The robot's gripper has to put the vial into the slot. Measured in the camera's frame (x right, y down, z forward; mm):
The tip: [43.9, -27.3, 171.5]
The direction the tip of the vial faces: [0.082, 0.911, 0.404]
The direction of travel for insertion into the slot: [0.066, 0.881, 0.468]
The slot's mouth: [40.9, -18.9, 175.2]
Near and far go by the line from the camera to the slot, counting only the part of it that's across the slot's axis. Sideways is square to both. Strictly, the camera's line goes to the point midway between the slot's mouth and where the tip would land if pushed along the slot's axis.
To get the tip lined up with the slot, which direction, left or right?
left
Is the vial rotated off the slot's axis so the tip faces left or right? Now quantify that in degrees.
right, 2°
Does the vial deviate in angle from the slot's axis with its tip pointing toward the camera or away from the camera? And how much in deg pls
toward, 4°
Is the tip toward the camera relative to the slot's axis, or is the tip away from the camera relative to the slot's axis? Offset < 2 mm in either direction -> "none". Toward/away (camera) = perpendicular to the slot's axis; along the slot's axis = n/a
none
